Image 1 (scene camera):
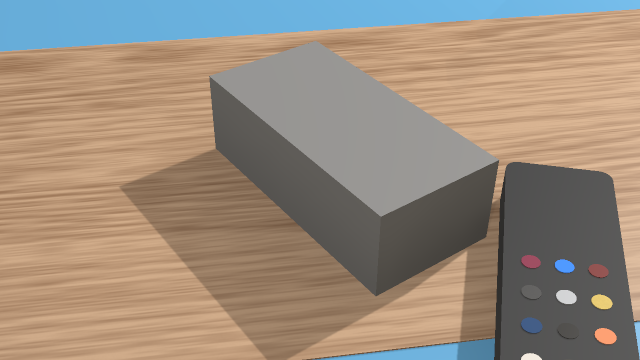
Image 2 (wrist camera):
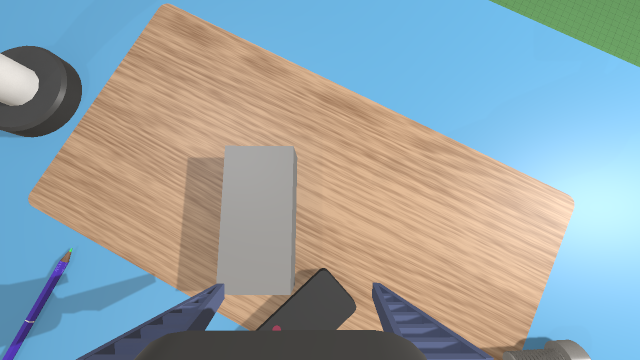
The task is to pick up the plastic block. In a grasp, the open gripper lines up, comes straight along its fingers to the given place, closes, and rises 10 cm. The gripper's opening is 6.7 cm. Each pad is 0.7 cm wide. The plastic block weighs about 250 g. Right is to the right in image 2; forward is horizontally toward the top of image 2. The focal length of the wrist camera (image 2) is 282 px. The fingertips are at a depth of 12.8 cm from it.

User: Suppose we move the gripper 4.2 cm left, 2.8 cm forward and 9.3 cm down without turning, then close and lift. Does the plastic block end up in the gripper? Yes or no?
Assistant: No

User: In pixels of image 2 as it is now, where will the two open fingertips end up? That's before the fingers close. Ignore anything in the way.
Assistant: [213, 228] and [297, 227]

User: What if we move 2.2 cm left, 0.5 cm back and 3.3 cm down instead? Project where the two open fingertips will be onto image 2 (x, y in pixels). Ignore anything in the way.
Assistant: [205, 287] and [323, 286]

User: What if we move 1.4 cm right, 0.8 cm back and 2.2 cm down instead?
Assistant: [264, 296] and [391, 296]

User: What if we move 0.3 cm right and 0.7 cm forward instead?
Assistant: [232, 275] and [378, 274]

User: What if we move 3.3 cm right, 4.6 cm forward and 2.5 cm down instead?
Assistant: [301, 195] and [419, 195]
